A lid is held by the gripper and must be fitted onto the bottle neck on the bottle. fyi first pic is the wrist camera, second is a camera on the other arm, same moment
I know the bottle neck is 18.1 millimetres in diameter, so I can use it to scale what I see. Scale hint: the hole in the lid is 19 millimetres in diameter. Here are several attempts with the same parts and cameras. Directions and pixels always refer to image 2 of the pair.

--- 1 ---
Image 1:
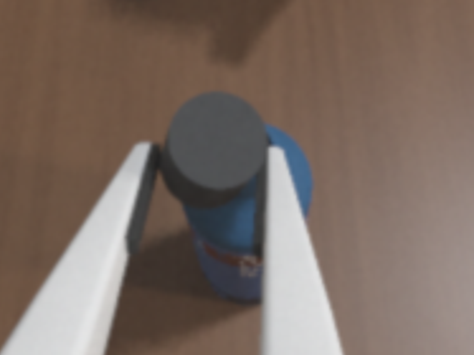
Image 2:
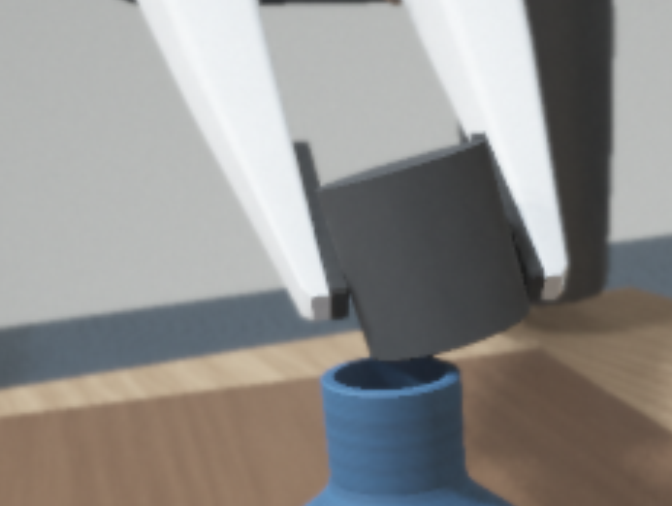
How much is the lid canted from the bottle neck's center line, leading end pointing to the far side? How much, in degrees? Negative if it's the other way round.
-3

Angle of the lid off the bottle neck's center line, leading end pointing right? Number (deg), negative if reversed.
14
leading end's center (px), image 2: (450, 332)

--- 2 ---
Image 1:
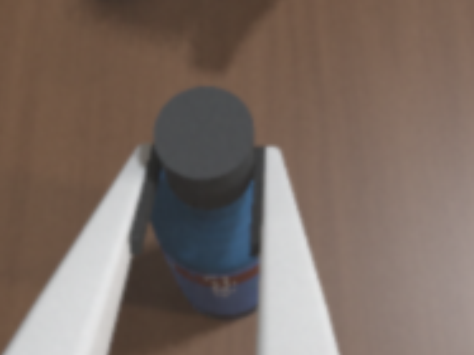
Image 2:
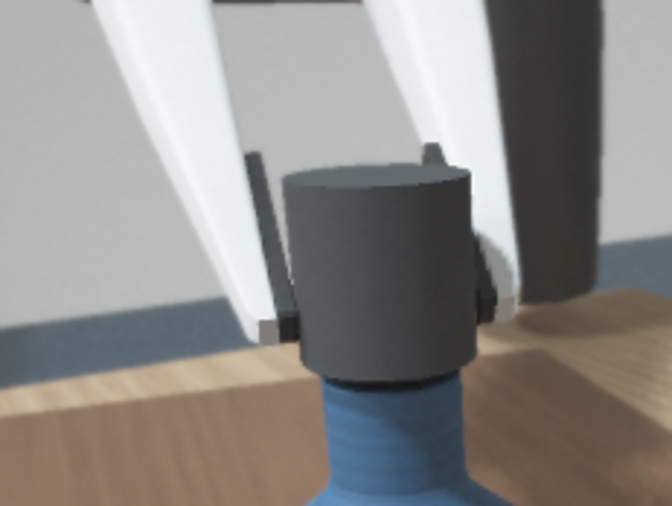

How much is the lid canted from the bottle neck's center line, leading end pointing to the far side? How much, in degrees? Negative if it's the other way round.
0

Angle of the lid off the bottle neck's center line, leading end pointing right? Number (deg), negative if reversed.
0
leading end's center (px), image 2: (390, 357)

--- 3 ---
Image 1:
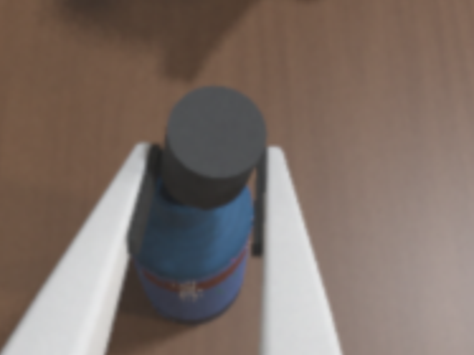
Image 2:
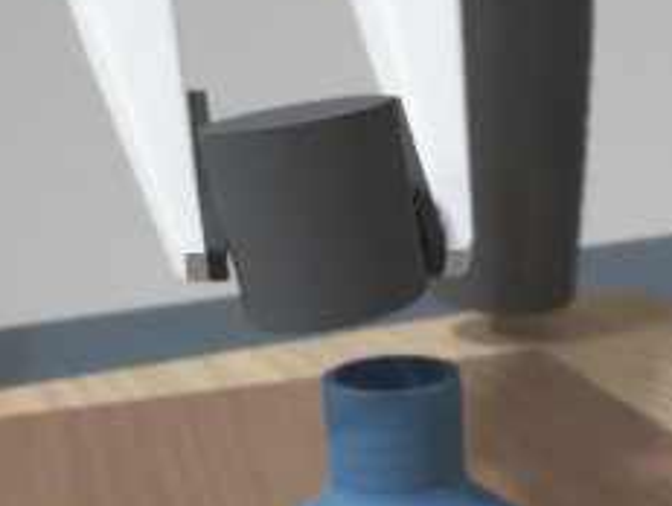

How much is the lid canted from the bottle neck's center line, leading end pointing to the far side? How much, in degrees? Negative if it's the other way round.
2

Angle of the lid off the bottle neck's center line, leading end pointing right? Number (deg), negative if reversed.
7
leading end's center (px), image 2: (339, 303)

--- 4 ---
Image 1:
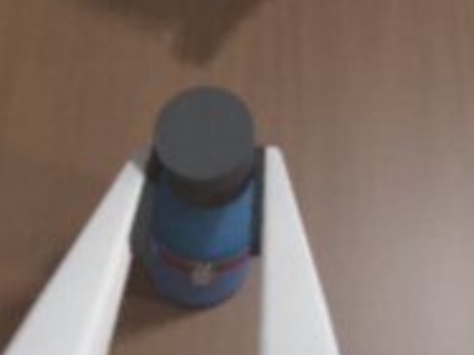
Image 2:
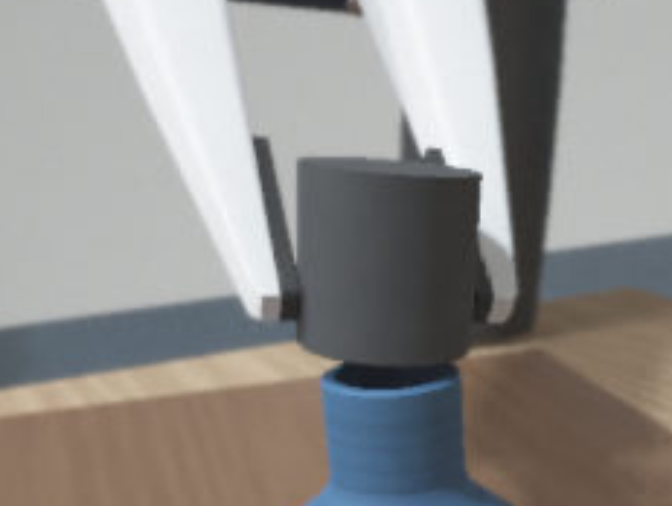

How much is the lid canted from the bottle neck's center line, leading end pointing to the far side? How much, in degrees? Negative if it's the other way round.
-2

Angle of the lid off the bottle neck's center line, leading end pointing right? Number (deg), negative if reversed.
-6
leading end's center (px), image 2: (384, 345)

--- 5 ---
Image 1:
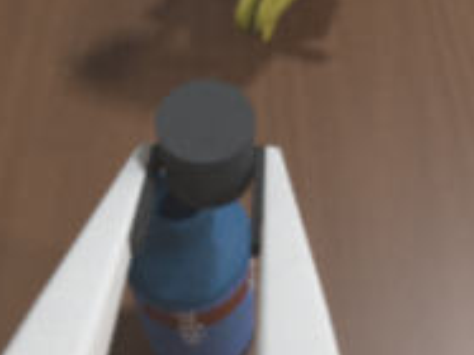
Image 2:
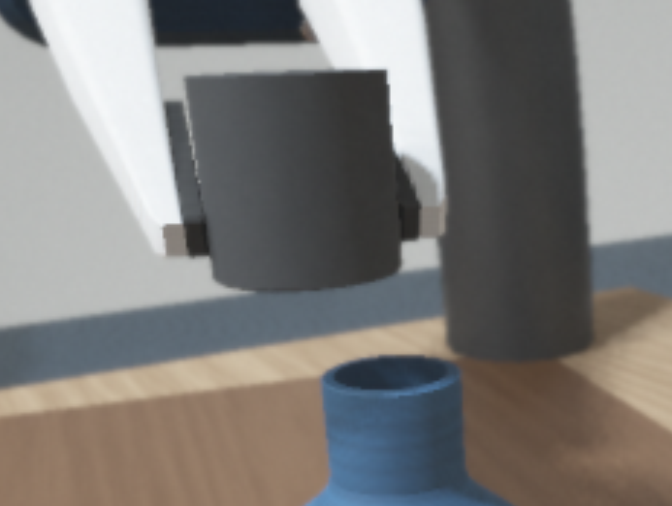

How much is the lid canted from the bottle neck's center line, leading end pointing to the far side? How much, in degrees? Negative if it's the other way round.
-1

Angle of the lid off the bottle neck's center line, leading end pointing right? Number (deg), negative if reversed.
1
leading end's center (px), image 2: (309, 272)

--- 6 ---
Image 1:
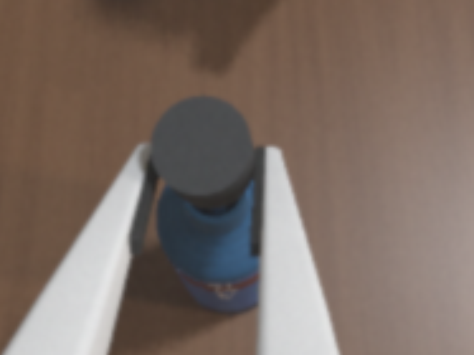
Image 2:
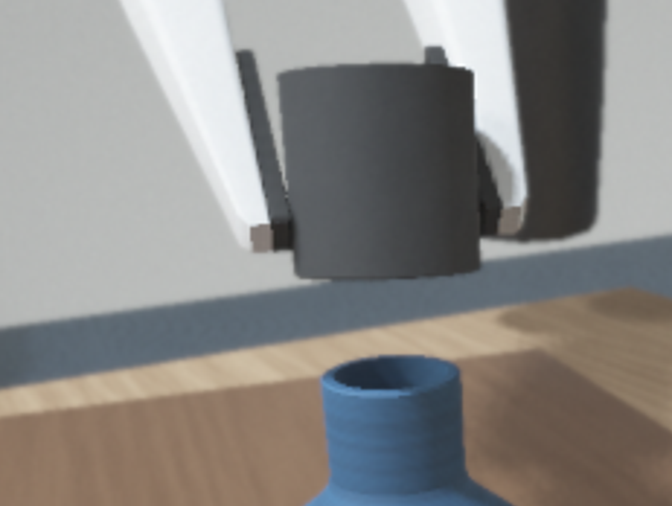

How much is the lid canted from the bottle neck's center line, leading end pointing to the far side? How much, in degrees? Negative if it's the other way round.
-8

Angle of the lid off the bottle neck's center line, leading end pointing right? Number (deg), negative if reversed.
0
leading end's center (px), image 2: (388, 273)
